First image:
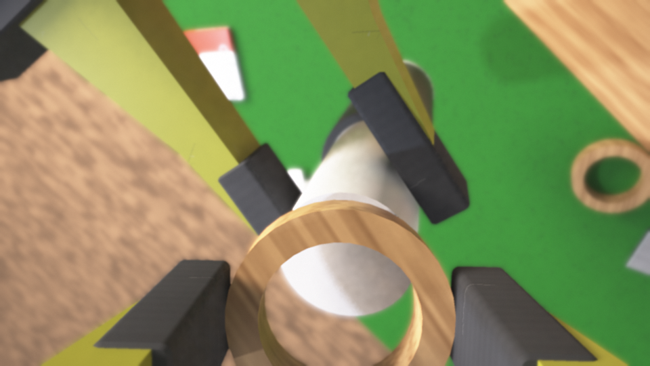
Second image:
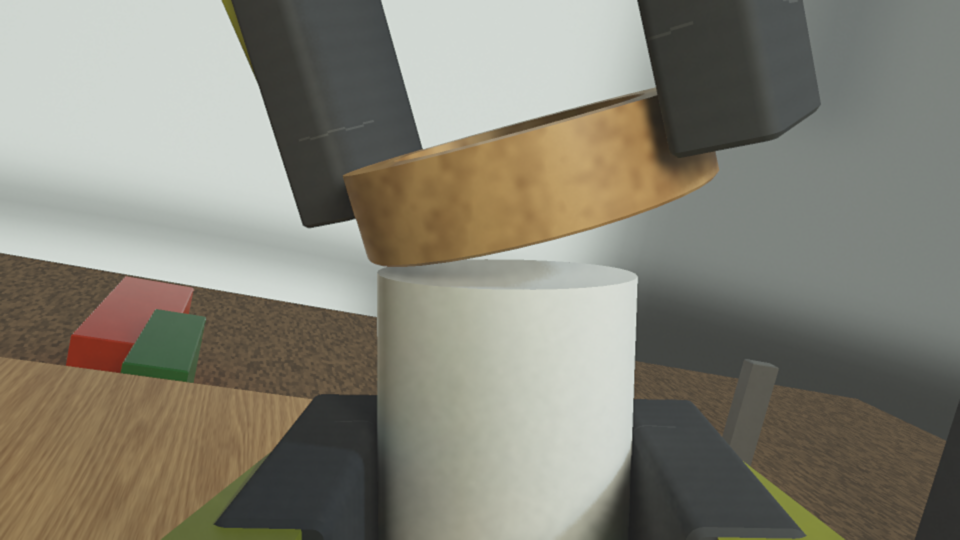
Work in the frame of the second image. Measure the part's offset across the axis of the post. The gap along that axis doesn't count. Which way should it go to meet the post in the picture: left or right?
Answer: Left

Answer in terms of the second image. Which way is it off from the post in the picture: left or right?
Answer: Right

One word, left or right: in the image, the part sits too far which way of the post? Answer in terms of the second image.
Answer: right

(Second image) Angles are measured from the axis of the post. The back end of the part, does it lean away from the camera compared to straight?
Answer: No

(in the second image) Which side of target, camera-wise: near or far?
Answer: Far.

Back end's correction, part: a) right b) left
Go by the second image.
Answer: a

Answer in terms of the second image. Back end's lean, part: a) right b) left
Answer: b

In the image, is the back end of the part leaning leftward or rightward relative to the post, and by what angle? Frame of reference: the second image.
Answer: Leftward, 15°
